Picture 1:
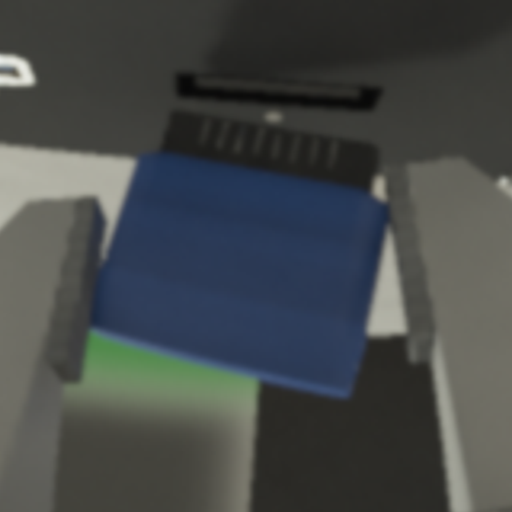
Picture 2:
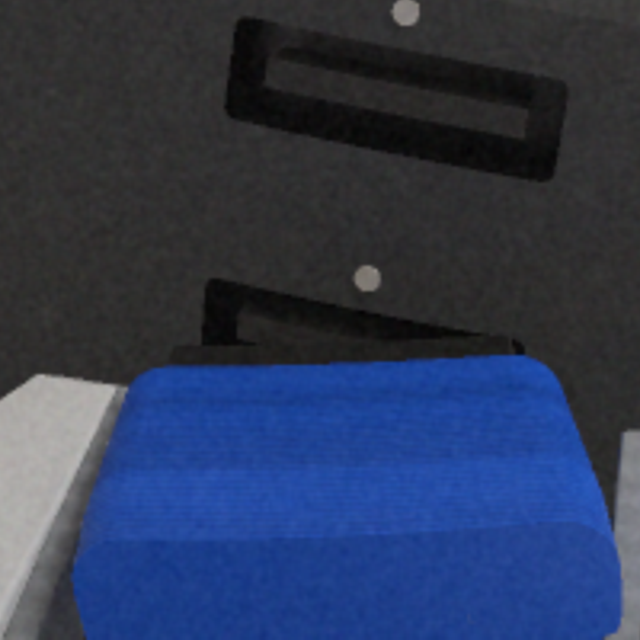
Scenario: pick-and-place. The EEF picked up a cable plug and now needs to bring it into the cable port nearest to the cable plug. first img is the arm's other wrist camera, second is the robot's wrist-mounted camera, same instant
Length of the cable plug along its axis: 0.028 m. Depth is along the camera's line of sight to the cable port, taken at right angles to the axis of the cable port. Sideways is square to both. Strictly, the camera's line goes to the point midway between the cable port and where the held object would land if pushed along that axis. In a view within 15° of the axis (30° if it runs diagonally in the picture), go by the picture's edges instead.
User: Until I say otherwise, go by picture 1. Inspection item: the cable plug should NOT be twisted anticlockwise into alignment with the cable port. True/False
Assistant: True
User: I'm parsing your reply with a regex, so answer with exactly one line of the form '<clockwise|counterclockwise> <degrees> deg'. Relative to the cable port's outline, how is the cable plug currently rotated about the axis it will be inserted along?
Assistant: counterclockwise 11 deg
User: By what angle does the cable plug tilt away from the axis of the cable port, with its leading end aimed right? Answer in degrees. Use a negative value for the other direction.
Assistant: 11
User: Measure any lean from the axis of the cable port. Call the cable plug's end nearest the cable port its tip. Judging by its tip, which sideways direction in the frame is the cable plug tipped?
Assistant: Right
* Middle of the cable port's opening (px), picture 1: [277, 93]
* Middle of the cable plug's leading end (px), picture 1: [275, 138]
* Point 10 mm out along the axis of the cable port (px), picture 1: [274, 168]
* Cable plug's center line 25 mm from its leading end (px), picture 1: [222, 338]
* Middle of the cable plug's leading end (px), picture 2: [344, 387]
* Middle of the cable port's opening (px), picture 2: [358, 356]
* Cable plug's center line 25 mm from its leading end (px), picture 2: [347, 579]
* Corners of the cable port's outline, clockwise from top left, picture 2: [206, 275], [526, 341], [512, 431], [199, 366]
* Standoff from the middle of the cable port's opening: 6.1 mm
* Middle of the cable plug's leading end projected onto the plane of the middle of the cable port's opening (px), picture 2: [358, 356]
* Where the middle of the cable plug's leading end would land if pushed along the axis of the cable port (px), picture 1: [277, 93]
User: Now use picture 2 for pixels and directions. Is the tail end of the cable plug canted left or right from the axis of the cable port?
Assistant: Right
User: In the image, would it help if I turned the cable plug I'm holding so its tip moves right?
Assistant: Yes
